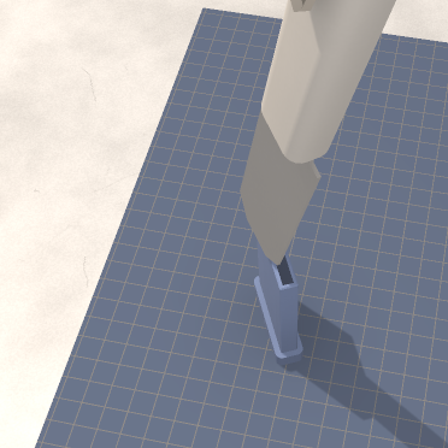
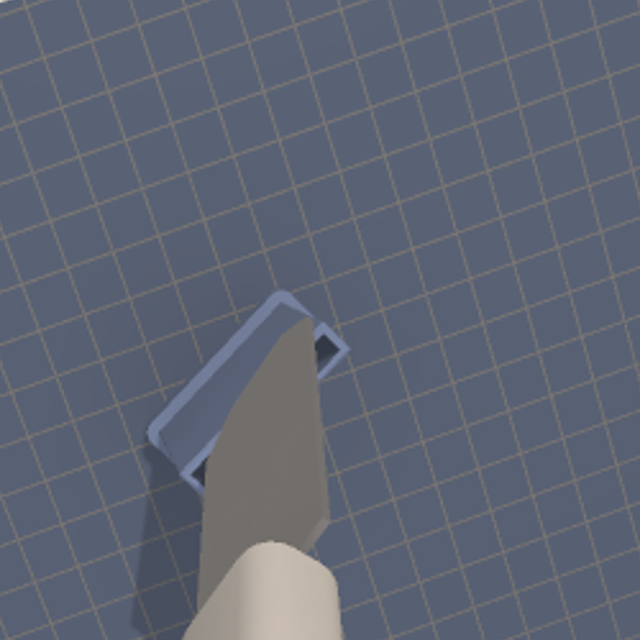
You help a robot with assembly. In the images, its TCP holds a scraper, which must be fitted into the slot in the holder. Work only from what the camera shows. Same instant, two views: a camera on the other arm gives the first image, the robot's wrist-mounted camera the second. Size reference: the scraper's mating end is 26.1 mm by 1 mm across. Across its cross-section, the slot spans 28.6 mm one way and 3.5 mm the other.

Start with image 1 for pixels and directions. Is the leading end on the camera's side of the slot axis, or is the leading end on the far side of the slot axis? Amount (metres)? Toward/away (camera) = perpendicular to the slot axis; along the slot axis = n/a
far side, 0.0022 m
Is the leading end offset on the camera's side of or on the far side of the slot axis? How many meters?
far side, 0.0022 m
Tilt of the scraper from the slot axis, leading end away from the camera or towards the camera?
away
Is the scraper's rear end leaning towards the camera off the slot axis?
yes
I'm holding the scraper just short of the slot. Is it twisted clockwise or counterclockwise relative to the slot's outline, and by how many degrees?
Counterclockwise, 12 degrees.
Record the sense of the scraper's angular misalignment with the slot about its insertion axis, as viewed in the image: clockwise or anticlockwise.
anticlockwise
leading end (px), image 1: (256, 236)
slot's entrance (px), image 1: (276, 246)
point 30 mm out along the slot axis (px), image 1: (274, 187)
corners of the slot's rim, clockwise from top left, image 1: (259, 212), (270, 210), (293, 282), (282, 285)
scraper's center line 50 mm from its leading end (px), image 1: (280, 167)
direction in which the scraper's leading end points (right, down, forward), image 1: [-0.16, 0.28, 0.95]
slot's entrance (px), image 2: (265, 412)
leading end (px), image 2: (258, 372)
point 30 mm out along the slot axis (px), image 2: (295, 443)
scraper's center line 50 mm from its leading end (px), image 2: (258, 526)
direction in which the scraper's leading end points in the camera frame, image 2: [0.00, -0.51, 0.86]
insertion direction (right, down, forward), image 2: [-0.13, -0.27, 0.96]
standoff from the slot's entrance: 0.0028 m
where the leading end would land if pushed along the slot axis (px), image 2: (255, 370)
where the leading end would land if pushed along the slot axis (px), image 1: (256, 241)
